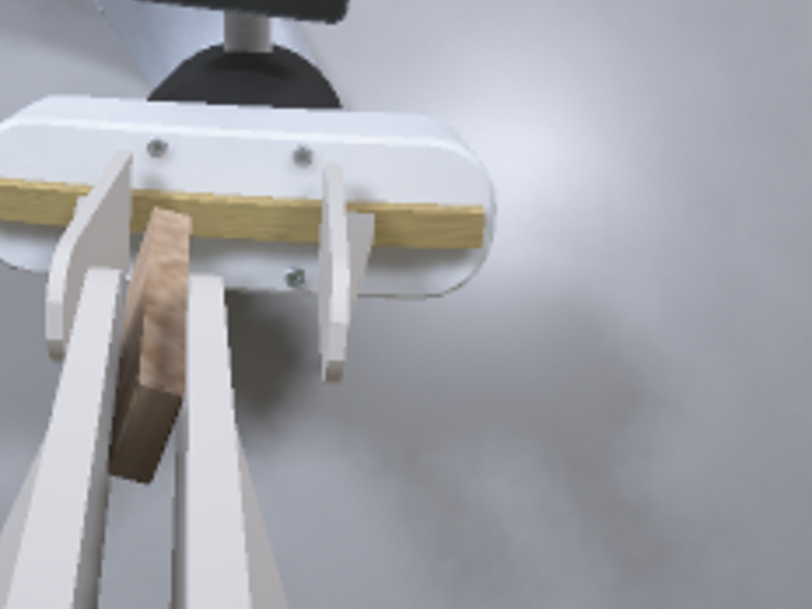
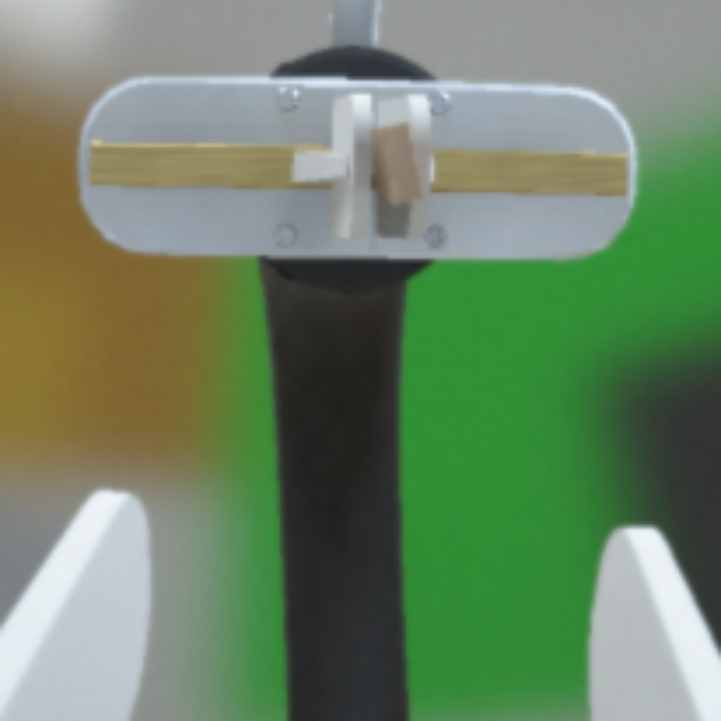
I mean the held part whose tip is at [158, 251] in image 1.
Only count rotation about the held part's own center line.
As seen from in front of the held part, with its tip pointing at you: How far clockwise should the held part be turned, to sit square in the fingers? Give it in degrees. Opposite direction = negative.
13
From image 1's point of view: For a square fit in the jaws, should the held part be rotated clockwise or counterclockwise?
counterclockwise
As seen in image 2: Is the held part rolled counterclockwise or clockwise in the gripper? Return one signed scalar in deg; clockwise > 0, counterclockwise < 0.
-13
